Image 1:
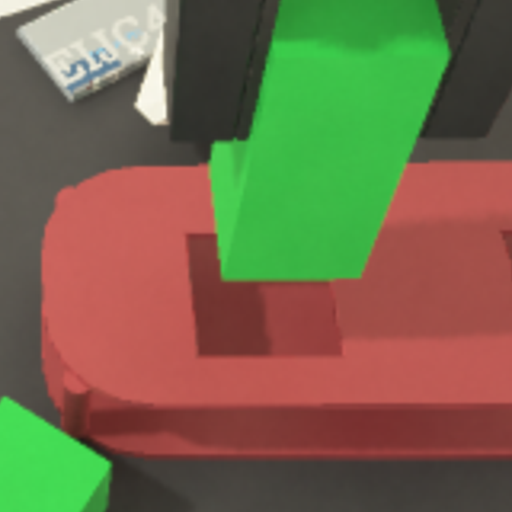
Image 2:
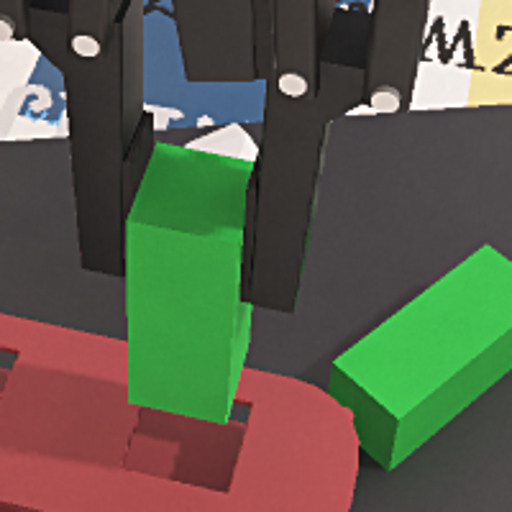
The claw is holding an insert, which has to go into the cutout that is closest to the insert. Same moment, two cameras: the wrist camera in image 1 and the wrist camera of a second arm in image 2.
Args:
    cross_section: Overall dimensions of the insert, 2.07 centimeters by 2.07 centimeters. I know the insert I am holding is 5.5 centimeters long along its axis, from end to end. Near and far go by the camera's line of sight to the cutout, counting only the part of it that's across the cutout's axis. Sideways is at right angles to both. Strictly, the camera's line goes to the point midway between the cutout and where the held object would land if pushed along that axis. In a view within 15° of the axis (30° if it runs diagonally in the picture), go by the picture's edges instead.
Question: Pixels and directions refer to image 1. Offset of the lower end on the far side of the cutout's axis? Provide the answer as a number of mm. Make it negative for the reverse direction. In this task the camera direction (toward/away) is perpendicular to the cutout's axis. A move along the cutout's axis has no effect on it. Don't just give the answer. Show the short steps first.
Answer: Image 1: lower end at (281, 221), cutout at (262, 291)
Image 2: lower end at (189, 372), cutout at (187, 433)
Let g be the gap along the axis, d the offset away from image 1's camera, and s the offset to the right in image 1
s ≈ -0.2 mm
In image 1 it looks 11.5 mm out along the axis: 0.5 g + 0.87 d = 11.5
In image 2 it looks 12.2 mm out along the axis: 0.56 g - 0.69 d + 0.45 s = 12.2
Solving: g = 22.4 mm, d = 0.4 mm
=> 0.4

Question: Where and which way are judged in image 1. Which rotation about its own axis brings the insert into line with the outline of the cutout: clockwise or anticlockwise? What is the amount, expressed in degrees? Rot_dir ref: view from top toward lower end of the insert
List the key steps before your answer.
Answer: Across its lower end, its midline runs from (215, 222) to (348, 220)
Matched to the cutout, that would run from (215, 222) to (348, 220)
So it's rolled about 0°
=> 0°

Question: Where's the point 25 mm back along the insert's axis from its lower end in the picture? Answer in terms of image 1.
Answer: (308, 130)

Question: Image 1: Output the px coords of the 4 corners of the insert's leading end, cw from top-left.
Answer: (209, 167), (338, 165), (359, 278), (222, 280)

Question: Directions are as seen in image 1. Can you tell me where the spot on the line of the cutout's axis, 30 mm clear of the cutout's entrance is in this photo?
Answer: (289, 198)

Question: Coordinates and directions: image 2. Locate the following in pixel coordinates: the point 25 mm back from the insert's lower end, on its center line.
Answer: (192, 296)

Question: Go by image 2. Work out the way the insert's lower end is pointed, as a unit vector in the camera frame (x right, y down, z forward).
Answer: [-0.03, 0.76, 0.65]

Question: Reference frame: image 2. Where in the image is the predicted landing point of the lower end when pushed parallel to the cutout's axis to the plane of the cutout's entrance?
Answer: (187, 435)

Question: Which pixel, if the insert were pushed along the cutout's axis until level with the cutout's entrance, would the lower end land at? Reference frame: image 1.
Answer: (262, 289)
